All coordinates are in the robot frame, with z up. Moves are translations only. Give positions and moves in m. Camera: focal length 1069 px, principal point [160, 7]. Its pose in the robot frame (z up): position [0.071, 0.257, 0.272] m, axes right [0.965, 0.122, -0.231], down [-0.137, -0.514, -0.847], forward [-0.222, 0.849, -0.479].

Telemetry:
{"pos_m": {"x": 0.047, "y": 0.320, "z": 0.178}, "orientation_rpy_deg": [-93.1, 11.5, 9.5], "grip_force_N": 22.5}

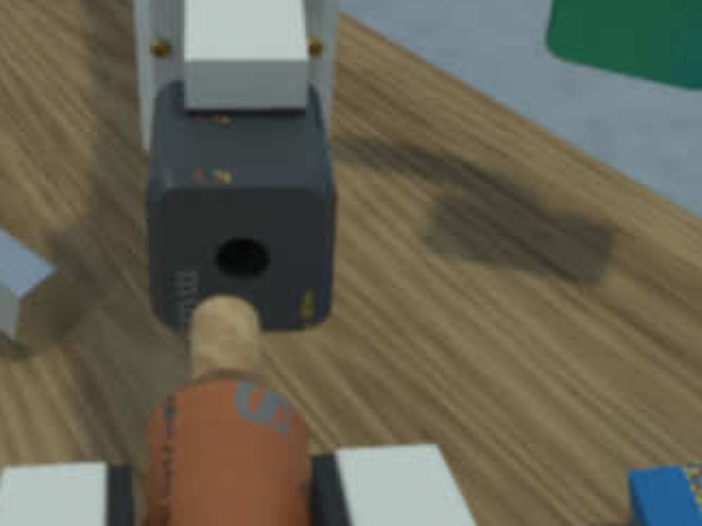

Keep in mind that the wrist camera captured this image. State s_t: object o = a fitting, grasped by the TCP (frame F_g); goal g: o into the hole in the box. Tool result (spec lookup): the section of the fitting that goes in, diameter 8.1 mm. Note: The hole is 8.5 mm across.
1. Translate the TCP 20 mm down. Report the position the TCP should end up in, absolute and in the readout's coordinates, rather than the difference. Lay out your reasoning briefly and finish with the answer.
Now at {"x": 0.047, "y": 0.320, "z": 0.178}
Move by {"x": 0.000, "y": 0.000, "z": -0.020}
x: 0.047 + 0.000 = 0.047
y: 0.320 + 0.000 = 0.320
z: 0.178 - 0.020 = 0.158
So: {"x": 0.047, "y": 0.320, "z": 0.158}

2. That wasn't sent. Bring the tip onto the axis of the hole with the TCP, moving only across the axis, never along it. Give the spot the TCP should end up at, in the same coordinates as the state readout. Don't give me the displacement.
{"x": 0.047, "y": 0.319, "z": 0.160}

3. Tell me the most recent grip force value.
22.5 N
